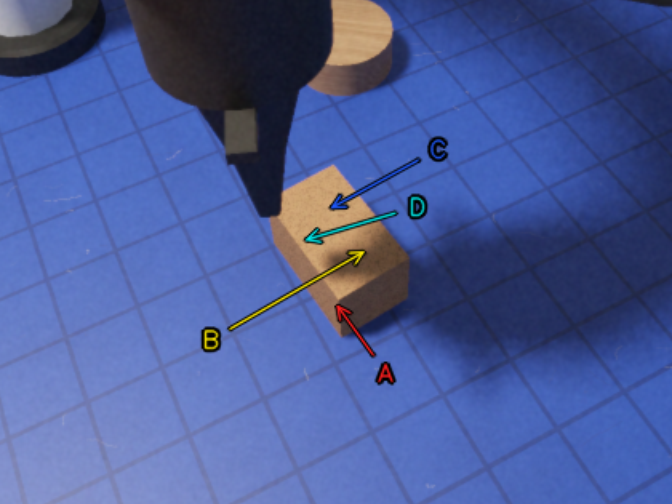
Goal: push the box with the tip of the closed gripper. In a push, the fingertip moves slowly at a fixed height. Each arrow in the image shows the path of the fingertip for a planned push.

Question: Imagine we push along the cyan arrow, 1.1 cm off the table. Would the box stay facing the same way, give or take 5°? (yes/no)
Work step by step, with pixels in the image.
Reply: The push goes from (395, 213) to (307, 239).
In the image, it goes mostly left.
The center of mass is at (337, 249). Projected to the push's height, it's at (338, 258).
The push's line passes above the center of mass.
Pushing left, above the center of mass, turns it counterclockwise.
Answer: no
